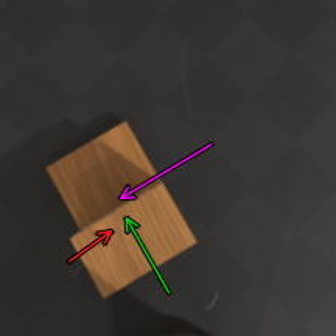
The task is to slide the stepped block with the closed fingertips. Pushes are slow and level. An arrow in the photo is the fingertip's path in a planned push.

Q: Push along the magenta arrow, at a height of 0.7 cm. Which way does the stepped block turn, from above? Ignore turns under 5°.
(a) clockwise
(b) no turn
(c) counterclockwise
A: c
